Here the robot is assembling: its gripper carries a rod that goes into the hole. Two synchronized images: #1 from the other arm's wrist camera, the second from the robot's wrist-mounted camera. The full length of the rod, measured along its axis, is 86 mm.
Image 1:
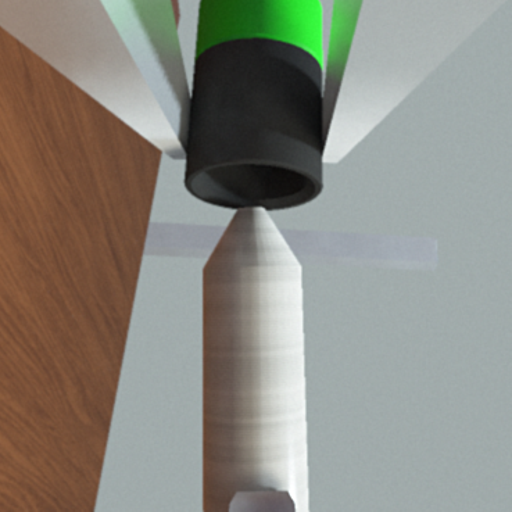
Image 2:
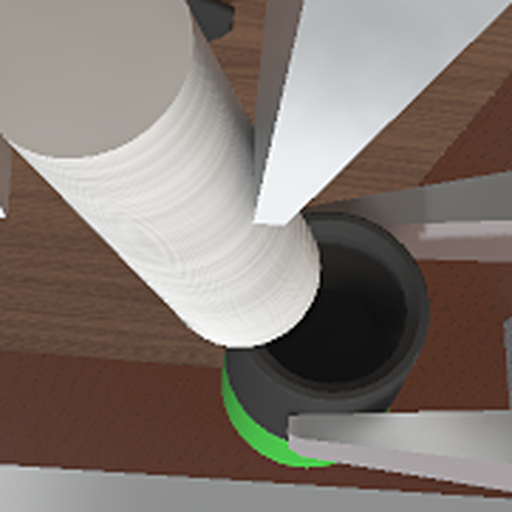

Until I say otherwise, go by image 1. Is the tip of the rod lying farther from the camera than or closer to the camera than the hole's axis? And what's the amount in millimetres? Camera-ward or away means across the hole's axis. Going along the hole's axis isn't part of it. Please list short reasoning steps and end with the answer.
Image 1: leading end at (250, 208), hole at (253, 188)
Image 2: leading end at (261, 294), hole at (330, 304)
Let g be the gap along the axis, d the offset away from image 1's camera, and s the offset to the right in image 1
s ≈ -0.5 mm
In image 1 it looks 4.4 mm out along the axis: 0.93 g + 0.36 d = 4.4
In image 2 it looks -9.8 mm across the axis (right is positive): -0.97 d + 0.26 s = -9.8
Solving: g = 0.9 mm, d = 10.0 mm
Answer: farther, 10.0 mm
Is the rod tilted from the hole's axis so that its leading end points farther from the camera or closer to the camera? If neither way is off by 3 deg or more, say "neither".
closer
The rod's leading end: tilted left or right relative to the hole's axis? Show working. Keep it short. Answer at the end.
Leading end at (250, 208)
50 mm back along its center line: (254, 455)
If it were straight, that would be at (240, 461)
The difference has a component of 14.8 px right
At about 5.13 px/mm, that's 14.8 / 5.13 = 2.9 mm
Its tail end leans asin(2.9 / 50) = 3° that way, so its leading end points left
Answer: left
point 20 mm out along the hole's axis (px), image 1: (249, 284)
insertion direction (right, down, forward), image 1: [0.01, -0.89, 0.46]
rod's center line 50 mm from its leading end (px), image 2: (176, 179)
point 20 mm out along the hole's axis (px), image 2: (345, 258)
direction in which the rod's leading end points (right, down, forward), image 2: [0.20, 0.36, 0.91]
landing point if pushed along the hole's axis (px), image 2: (261, 296)
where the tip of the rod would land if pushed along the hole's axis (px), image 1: (250, 205)
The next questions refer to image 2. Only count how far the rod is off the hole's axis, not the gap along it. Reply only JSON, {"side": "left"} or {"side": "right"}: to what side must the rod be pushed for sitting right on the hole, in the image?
{"side": "right"}
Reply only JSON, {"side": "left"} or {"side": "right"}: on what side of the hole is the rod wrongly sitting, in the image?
{"side": "left"}
